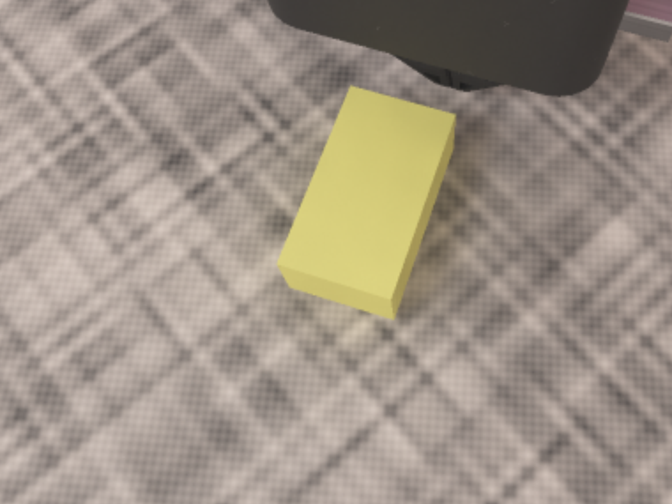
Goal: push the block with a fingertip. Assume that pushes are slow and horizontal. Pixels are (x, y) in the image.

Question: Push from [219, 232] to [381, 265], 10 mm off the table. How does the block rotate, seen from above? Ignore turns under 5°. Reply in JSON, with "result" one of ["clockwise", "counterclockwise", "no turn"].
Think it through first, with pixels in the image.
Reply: In the image, it goes mostly right.
The center of mass is at [372, 201].
The push's line passes below the center of mass.
Pushing right, below the center of mass, turns it counterclockwise.
Answer: {"result": "counterclockwise"}
